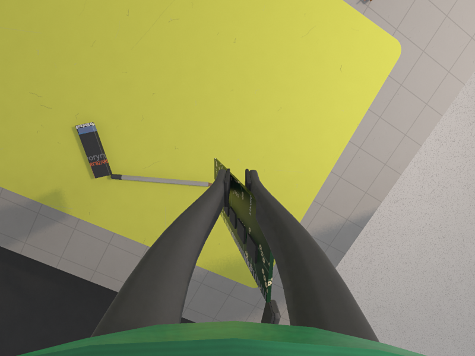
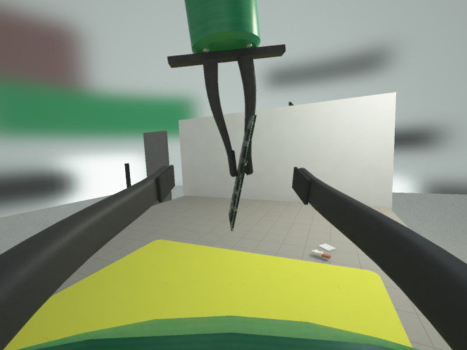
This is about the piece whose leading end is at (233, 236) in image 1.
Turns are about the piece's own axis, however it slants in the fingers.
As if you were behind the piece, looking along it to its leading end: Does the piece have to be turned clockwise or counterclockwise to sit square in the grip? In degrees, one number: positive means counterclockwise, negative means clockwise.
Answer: -18
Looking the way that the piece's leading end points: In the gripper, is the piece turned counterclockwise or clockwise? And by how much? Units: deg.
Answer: 18° counterclockwise
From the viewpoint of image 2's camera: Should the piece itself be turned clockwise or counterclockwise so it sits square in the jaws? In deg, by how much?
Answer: 18° counterclockwise
